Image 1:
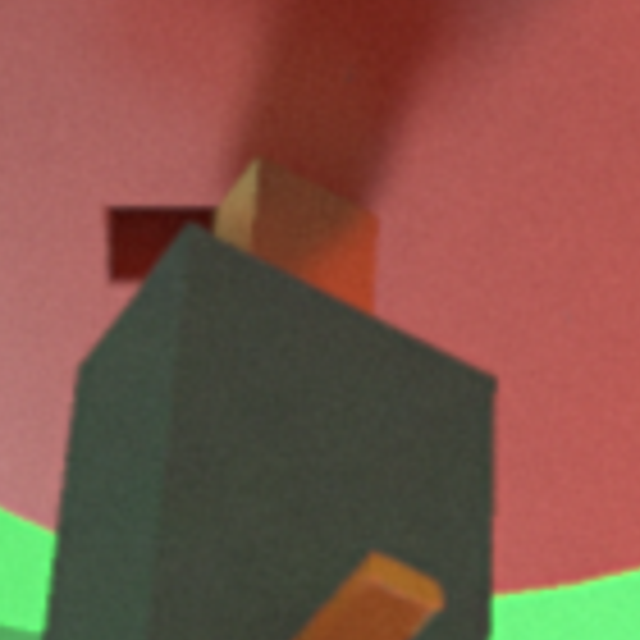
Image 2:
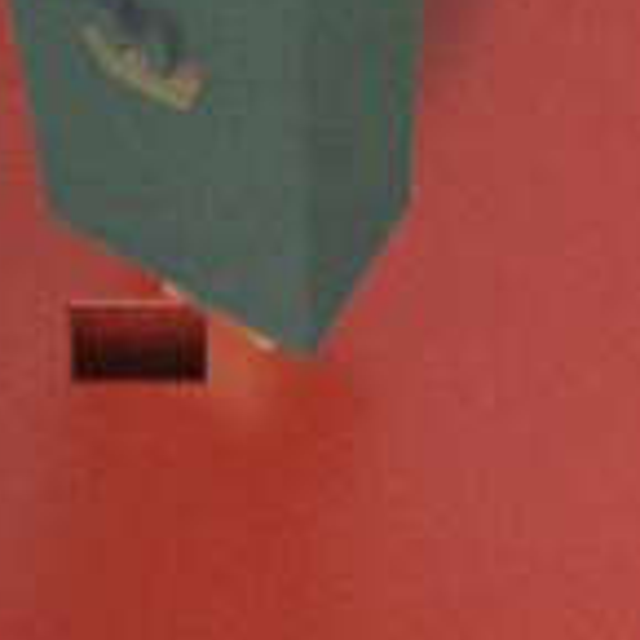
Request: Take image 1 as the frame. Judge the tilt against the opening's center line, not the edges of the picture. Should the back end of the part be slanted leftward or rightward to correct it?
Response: It should be slanted rightward.
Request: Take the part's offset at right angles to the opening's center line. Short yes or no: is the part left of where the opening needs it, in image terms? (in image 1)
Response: No
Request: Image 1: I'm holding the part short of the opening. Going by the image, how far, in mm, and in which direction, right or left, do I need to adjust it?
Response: 6.2 mm, left
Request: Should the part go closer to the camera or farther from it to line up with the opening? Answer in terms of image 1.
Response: Farther
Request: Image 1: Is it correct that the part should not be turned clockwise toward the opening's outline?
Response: Yes
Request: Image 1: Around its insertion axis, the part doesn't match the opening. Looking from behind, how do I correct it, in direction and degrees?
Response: Counter-clockwise by 31.7°
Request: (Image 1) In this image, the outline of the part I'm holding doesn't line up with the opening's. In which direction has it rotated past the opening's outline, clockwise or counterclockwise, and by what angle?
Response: Clockwise, 31.7°.
